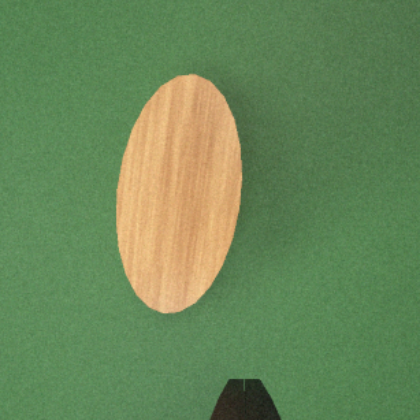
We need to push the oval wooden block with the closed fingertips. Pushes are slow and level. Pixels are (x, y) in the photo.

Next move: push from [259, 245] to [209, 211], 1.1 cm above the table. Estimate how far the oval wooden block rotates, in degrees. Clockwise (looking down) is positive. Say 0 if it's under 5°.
0
